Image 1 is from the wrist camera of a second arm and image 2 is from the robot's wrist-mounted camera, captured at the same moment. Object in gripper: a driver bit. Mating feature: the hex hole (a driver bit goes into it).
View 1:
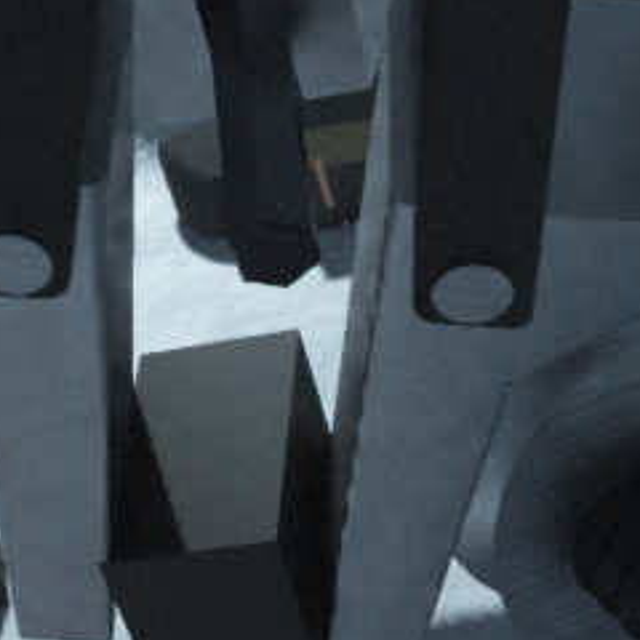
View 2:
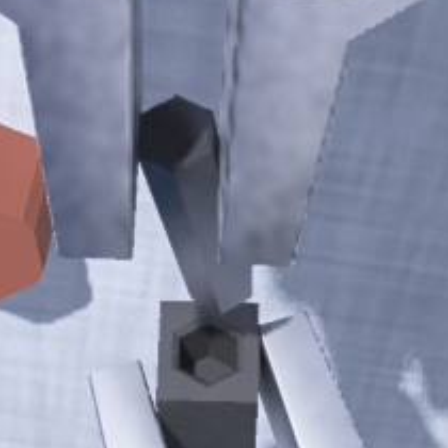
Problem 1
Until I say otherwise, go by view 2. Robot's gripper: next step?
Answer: Tilt the driver bit's rear end 7.1 deg right and 8.9 deg away from the camera, pivoting on its tip. Shift the driver bit 1.7 mm left and 1.1 mm away from the camera. Then guide it straight in.
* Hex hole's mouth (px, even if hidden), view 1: (242, 410)
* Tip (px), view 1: (276, 258)
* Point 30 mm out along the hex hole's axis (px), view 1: (270, 203)
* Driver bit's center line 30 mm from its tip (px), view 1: (251, 51)
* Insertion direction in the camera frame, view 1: [-0.11, 0.71, -0.70]
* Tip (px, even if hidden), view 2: (222, 282)
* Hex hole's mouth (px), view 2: (208, 350)
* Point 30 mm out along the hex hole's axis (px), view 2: (208, 226)
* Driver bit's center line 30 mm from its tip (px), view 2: (187, 173)
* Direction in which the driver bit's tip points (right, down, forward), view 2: [0.16, 0.41, 0.90]
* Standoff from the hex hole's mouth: 19.2 mm
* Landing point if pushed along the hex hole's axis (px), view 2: (221, 357)
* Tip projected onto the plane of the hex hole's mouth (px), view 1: (259, 398)
